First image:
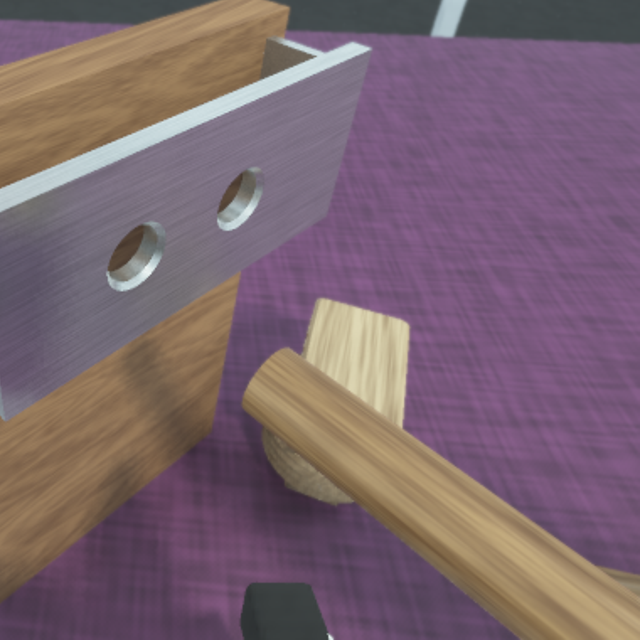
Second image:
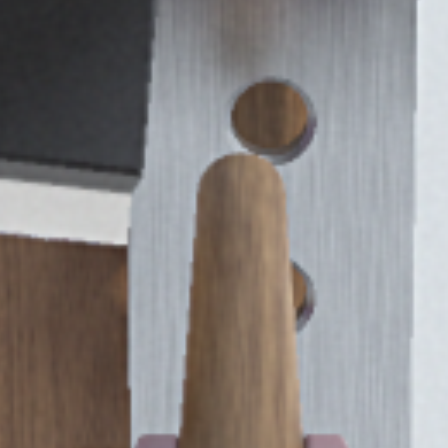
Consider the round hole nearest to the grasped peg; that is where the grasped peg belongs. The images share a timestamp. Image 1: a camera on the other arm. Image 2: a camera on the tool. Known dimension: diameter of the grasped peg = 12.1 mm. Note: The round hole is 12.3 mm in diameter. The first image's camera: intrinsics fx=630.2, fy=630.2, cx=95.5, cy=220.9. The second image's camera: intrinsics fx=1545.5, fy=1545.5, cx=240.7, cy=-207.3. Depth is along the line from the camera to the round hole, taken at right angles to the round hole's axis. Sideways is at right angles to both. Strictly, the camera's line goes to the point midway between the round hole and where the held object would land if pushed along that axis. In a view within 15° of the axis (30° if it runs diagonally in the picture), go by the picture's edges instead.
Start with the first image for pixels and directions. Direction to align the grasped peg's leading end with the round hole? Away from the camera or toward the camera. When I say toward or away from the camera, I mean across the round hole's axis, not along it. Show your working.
The first image: tip at [267, 379], round hole at [137, 257]
The second image: tip at [241, 194], round hole at [269, 121]
Let g be the gap along the axis, d the offset away from the first image's camera, and s the offset downward in the first image
s ≈ 3.3 mm
In the first image it looks 27.8 mm out along the axis: 0.84 g + 0.55 d - 0.01 s = 27.8
In the second image it looks -4.4 mm across the axis (right is positive): -0.81 d - 0.59 s = -4.4
Solving: g = 31.2 mm, d = 3.0 mm
So: toward
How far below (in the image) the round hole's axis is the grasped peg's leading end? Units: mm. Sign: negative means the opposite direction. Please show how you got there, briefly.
Tip at [267, 379], round hole at [137, 257]
Gap along the axis ≈ 31.2 mm
Pushed straight in, it lands at [133, 276]
Its miss has a component of 18.0 px down in the image
Scale that way ≈ 5.38 px/mm
Offset = 18.0 / 5.38 = 3.3 mm
So: 3.3
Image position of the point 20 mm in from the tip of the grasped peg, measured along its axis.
[384, 469]
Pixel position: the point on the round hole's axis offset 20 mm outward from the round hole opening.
[219, 317]
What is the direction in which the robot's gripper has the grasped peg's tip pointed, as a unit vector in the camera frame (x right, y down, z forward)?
[-0.64, -0.46, 0.62]
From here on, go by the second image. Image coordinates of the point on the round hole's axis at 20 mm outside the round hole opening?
[272, 169]
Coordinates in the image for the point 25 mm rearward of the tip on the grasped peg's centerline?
[241, 275]
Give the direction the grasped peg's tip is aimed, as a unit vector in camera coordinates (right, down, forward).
[0.00, -0.13, 0.99]
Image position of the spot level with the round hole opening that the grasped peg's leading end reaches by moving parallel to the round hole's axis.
[241, 117]
